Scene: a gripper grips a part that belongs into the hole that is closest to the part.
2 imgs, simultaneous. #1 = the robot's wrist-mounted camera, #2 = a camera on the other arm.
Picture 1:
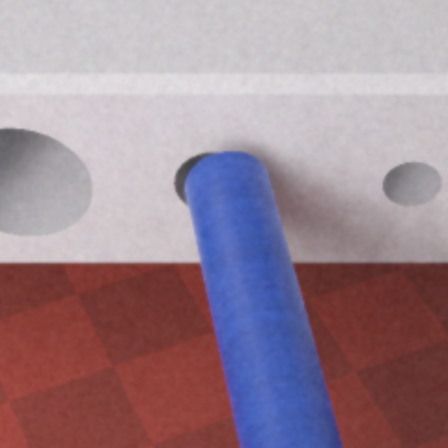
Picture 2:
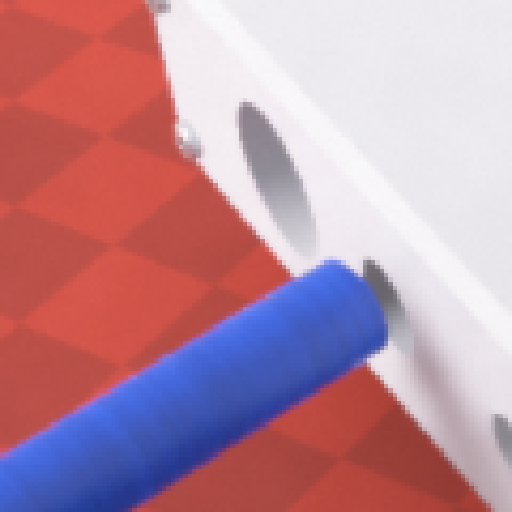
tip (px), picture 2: [354, 305]
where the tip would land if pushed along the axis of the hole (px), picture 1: [227, 163]
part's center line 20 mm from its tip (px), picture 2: [175, 416]
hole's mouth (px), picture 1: [216, 184]
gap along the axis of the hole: 4 mm
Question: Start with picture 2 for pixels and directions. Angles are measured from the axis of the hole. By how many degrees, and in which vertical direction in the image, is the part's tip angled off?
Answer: 7.1° up
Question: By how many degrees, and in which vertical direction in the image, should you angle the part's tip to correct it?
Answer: 7.1° down
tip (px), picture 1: [226, 184]
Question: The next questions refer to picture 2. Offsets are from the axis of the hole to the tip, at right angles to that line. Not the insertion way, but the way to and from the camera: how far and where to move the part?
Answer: 3 mm farther from the camera
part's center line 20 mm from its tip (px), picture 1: [256, 303]
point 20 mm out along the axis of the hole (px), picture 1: [211, 302]
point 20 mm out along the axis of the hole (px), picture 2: [193, 396]
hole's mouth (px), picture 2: [387, 307]
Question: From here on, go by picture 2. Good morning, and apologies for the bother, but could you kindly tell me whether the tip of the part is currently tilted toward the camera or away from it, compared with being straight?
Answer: Away
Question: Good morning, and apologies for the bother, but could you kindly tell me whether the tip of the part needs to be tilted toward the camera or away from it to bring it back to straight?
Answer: Toward
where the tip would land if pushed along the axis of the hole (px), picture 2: [390, 289]
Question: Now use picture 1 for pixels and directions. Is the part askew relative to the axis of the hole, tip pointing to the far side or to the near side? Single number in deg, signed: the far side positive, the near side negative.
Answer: 1.1
